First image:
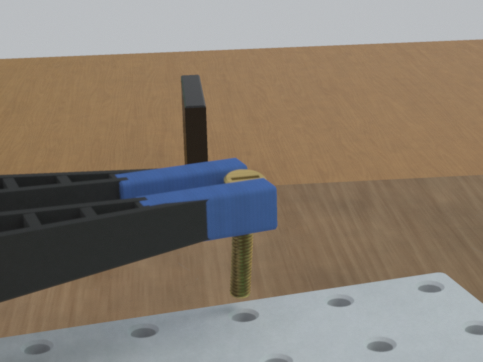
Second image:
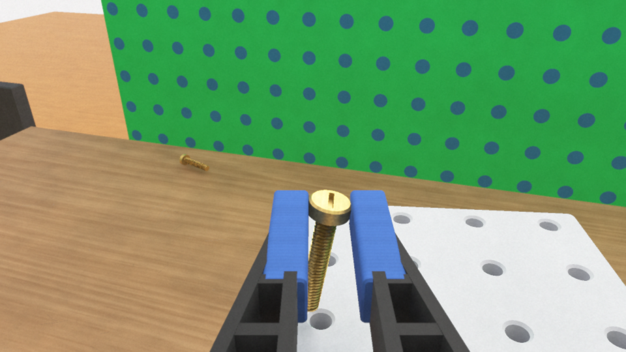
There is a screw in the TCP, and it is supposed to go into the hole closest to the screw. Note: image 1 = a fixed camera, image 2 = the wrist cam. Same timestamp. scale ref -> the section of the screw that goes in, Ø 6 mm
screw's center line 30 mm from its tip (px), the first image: (244, 199)
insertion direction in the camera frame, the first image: [0.03, 0.95, 0.31]
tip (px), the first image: (239, 293)
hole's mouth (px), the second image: (320, 318)
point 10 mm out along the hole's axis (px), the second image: (321, 293)
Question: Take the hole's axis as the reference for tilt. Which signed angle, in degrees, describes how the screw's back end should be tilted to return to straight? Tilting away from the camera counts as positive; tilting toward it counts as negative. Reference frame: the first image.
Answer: +9°
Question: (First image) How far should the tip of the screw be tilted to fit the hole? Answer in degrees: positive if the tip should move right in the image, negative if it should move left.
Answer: +4°
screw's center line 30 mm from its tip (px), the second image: (326, 221)
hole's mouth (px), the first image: (243, 315)
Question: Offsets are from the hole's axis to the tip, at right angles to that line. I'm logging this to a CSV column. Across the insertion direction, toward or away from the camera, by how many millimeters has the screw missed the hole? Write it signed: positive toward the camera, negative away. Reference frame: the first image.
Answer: -4
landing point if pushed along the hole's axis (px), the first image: (240, 309)
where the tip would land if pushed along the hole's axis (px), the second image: (308, 317)
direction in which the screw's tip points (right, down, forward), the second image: [-0.16, 0.87, 0.46]
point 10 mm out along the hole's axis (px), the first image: (242, 282)
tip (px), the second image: (308, 305)
